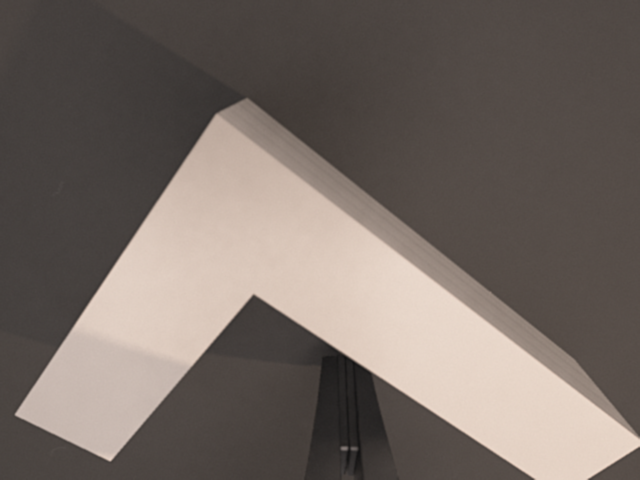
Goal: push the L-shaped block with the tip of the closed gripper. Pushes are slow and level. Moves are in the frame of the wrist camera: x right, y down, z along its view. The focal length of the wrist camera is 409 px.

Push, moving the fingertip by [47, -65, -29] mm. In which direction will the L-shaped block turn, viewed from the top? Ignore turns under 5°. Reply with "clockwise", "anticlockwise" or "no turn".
anticlockwise
